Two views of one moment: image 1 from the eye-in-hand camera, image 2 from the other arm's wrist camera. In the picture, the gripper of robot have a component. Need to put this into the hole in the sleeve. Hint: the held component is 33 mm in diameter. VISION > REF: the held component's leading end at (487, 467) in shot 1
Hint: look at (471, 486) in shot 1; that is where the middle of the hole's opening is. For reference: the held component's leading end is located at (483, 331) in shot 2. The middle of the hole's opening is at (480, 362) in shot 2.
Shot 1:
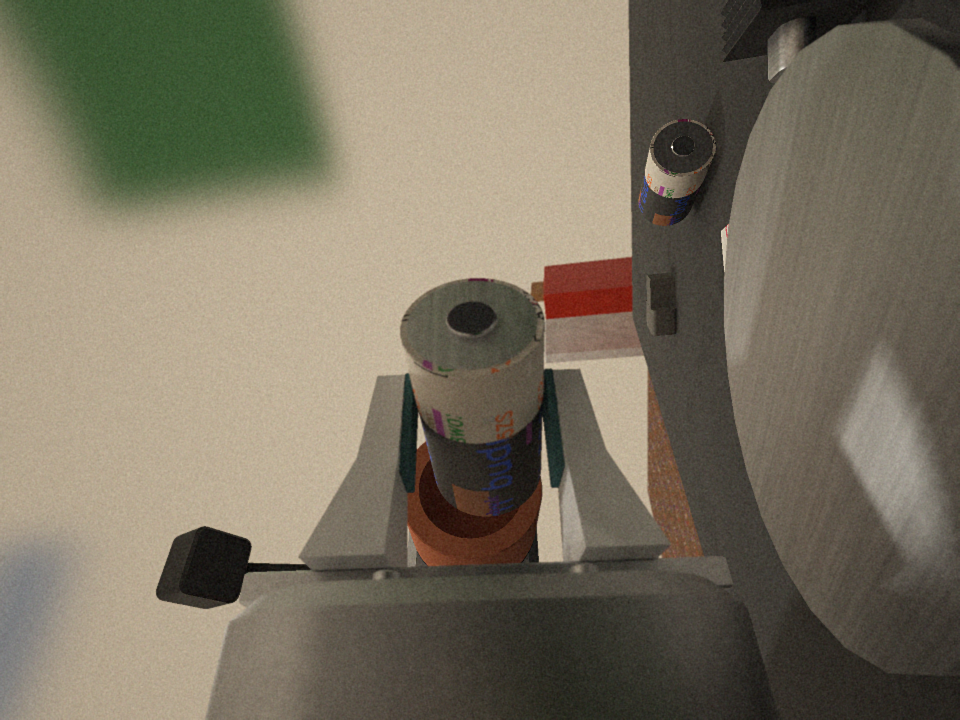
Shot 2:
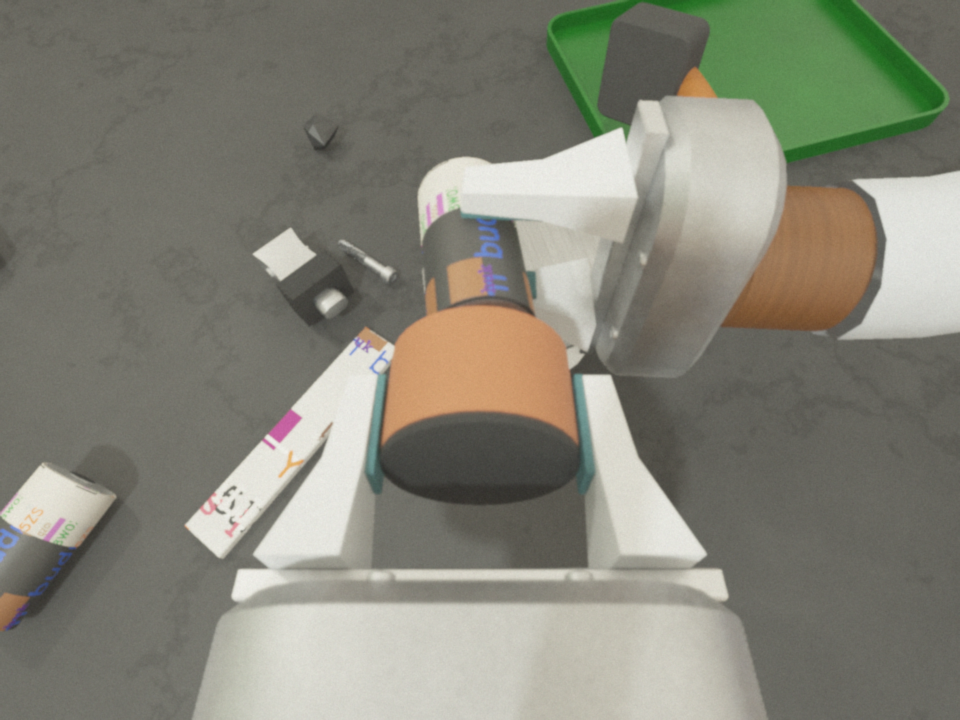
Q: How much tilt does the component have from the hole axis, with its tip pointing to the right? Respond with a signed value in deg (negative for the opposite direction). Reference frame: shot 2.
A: 7

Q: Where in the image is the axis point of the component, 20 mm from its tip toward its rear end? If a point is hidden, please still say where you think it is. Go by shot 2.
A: (475, 281)

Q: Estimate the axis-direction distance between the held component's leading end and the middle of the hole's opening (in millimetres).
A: 15.7 mm

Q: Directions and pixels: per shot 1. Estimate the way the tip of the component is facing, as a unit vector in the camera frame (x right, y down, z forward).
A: [0.07, 0.69, 0.72]

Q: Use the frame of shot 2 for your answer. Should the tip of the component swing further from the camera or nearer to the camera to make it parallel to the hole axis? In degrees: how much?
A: nearer, 3°

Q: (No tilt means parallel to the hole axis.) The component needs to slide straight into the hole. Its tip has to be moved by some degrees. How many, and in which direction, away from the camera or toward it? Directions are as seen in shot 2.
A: 3 degrees, toward the camera.

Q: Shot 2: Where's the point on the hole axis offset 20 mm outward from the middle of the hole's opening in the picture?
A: (480, 308)

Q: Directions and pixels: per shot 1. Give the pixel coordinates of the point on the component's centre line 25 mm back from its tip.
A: (482, 418)

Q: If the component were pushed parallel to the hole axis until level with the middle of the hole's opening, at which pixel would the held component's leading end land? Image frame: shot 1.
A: (488, 488)

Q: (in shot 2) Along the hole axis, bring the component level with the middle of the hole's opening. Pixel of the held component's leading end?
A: (483, 374)

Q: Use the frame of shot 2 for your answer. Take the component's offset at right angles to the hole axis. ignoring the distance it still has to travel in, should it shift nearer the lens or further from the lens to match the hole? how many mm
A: nearer the lens, 5.7 mm

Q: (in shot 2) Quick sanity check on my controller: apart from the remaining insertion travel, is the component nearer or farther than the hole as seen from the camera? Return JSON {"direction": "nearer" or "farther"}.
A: {"direction": "farther"}

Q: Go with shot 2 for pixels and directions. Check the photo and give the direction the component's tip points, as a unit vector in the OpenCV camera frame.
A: [0.11, 0.84, -0.54]

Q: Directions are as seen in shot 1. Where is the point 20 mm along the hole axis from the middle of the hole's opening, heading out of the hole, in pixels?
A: (469, 458)

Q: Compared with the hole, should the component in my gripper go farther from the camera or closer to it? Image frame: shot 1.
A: It should go farther from the camera.

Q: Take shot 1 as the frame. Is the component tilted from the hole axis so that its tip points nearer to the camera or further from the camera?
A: nearer

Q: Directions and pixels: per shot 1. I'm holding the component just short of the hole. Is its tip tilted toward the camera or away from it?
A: Toward the camera.

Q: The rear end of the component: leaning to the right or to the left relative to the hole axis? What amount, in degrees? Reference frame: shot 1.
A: left, 3°

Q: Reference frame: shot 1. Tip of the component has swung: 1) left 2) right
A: 2
